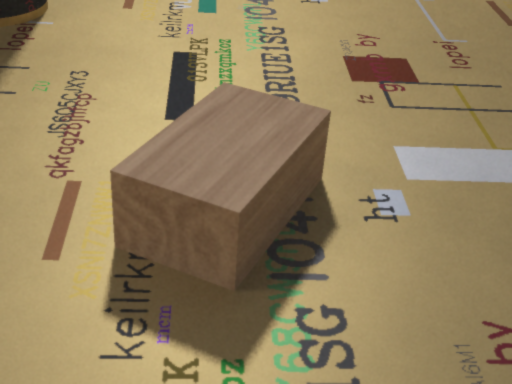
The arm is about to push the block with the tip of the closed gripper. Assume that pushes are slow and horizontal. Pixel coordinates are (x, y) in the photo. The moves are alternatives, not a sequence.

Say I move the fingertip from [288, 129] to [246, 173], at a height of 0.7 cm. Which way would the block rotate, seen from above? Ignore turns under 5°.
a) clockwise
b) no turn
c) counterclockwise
b

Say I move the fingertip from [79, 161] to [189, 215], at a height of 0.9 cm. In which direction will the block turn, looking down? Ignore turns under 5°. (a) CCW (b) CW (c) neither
a

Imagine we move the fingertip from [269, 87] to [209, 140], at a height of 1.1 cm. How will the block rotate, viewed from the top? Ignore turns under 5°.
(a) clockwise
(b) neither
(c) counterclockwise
c

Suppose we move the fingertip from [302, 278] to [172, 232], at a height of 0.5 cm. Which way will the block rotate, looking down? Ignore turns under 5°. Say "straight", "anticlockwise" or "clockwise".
clockwise

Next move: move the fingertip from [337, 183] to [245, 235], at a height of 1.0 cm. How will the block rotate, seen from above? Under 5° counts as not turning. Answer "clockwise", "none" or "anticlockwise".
clockwise

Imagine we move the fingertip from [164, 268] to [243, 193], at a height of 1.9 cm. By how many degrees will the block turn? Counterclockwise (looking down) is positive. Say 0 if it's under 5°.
15

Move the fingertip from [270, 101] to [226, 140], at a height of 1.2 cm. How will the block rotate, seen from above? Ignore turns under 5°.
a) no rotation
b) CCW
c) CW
b

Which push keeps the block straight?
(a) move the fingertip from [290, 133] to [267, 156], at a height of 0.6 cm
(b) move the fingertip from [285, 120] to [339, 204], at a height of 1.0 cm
(a)
